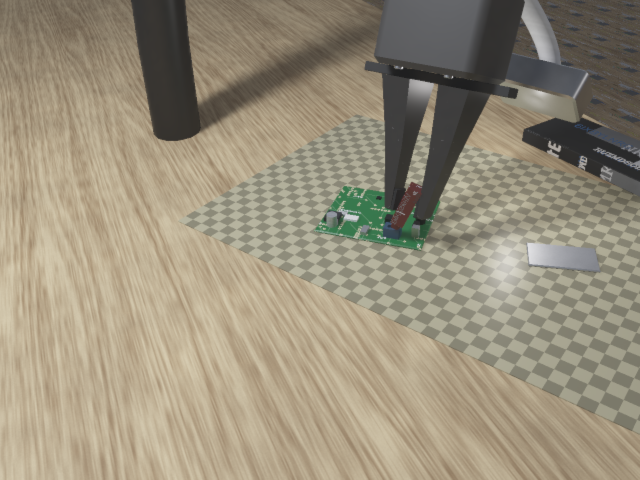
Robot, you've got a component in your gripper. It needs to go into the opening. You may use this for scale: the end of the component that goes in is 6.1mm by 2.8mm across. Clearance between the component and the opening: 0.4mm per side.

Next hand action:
Tilt the component's top 20° left and 9° to the far side, pivoting on its tip. Turn it 3° clockwise, as seen from its top. Shift the component 1.1 mm left and 5.1 mm to the far side. Then slide it straight in.
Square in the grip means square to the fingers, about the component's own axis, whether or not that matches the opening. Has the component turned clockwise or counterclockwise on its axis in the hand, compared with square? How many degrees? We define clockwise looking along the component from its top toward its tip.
Unclear from this view: somewhere between 18° clockwise and 30° counterclockwise. A closer look or another angle would help.
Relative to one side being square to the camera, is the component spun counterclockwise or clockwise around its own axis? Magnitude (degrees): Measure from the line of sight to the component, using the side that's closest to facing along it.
Hard to tell from this view: probably between 4° clockwise and 43° counterclockwise. I'd look again from closer, or from another side.
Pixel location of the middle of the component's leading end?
x=394, y=228
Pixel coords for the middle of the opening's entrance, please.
x=392, y=226
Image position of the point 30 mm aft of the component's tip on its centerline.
x=411, y=196
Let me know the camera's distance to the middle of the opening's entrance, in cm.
44.2 cm
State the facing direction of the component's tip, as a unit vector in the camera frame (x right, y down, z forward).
[-0.30, 0.67, 0.68]
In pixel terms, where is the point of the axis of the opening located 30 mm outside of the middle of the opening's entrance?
x=393, y=188
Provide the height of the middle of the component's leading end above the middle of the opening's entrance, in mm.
1.9 mm
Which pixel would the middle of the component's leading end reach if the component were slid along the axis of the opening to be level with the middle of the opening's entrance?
x=394, y=230
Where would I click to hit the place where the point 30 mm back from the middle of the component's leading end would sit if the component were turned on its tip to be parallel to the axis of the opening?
x=395, y=190
